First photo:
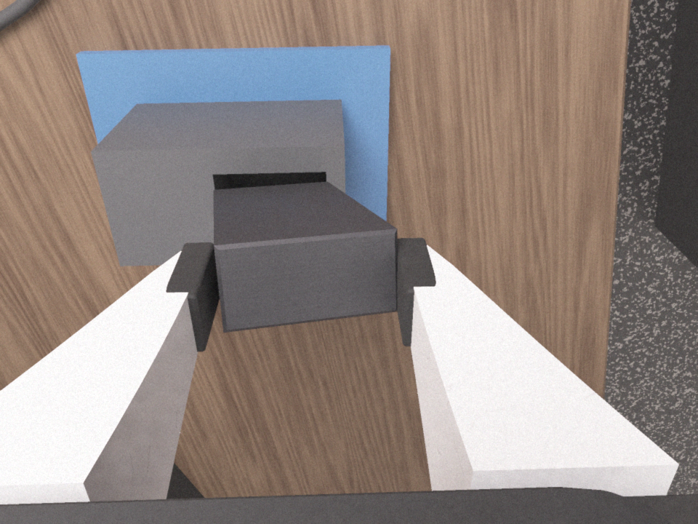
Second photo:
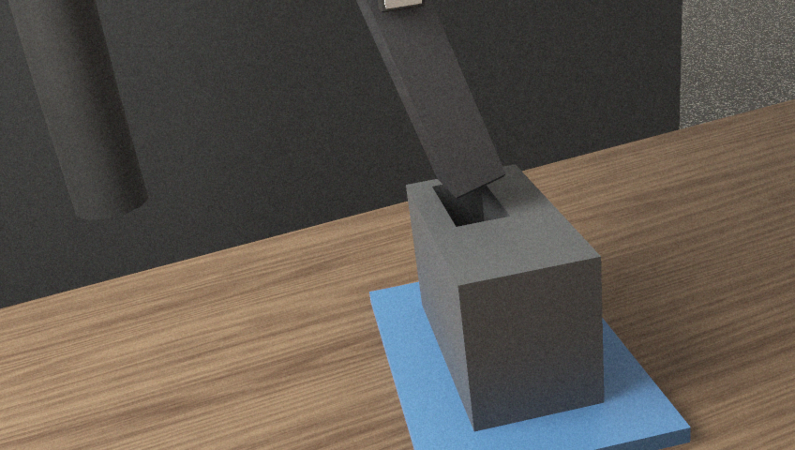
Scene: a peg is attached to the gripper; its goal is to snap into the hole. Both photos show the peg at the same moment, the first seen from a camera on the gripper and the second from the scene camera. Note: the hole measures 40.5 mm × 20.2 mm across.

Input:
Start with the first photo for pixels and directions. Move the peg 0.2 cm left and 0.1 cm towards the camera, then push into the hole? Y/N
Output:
No. Tilt the peg's rear end 7 degrees left and 18 degrees away from the camera, pivoting on its leading end. Then make that move, and push it straight in.
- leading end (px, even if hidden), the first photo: (273, 212)
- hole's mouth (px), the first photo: (271, 198)
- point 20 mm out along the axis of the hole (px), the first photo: (266, 224)
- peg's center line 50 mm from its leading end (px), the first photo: (291, 244)
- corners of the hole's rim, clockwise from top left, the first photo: (212, 174), (326, 171), (327, 222), (219, 224)
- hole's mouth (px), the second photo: (468, 200)
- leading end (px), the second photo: (470, 178)
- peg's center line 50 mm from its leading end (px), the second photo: (416, 56)
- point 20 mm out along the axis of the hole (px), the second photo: (464, 151)
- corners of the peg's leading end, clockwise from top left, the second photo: (440, 180), (480, 160), (503, 176), (458, 198)
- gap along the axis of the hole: 0.8 cm
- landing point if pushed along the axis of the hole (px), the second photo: (472, 198)
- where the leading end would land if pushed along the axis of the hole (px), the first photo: (275, 202)

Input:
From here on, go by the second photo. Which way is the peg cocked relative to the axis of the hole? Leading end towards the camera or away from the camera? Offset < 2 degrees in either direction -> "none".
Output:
towards

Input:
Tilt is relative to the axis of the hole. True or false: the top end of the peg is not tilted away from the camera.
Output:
False
